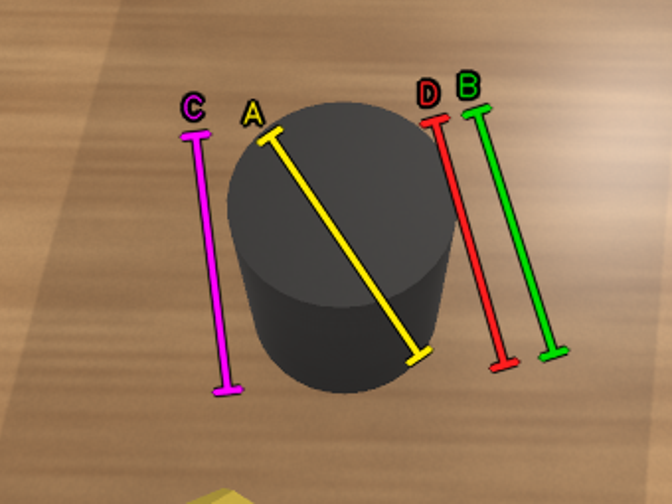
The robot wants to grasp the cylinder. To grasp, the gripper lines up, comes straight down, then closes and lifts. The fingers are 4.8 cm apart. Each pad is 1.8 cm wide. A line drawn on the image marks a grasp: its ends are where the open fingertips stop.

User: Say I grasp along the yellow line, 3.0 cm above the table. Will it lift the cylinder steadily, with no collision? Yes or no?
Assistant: Yes
